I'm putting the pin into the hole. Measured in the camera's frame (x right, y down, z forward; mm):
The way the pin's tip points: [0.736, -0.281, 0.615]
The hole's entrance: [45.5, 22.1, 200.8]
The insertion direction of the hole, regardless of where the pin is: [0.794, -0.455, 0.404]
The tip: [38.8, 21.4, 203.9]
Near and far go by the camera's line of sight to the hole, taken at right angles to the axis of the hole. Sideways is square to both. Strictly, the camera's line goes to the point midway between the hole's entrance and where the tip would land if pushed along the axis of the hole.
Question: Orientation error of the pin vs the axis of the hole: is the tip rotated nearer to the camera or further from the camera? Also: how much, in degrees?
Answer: further, 15.7°

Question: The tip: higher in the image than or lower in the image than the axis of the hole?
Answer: higher

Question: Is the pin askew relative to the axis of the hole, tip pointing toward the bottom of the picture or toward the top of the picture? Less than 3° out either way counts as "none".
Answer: down

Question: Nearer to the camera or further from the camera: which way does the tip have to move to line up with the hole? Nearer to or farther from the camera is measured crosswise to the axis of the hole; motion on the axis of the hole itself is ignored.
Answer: nearer
